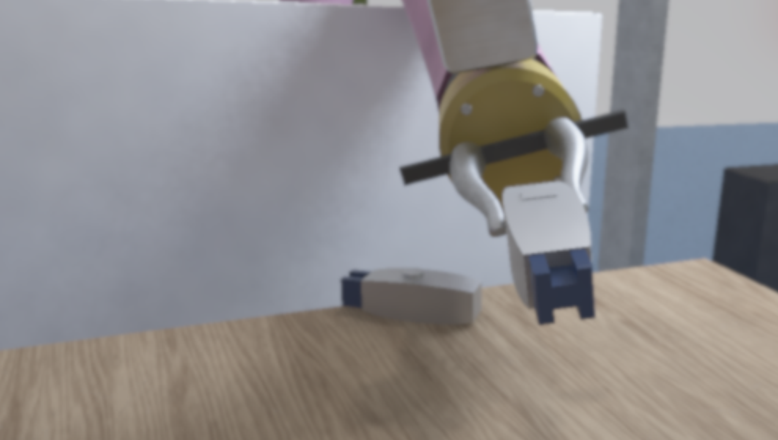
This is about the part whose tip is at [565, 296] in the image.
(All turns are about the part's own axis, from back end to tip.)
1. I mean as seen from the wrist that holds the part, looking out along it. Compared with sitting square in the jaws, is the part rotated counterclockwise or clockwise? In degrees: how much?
counterclockwise, 8.1°
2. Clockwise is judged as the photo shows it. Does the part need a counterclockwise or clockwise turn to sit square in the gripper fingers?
counterclockwise
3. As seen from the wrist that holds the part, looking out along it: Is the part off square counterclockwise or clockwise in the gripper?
counterclockwise
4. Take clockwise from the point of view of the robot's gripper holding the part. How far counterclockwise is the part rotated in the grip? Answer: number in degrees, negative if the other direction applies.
8.1
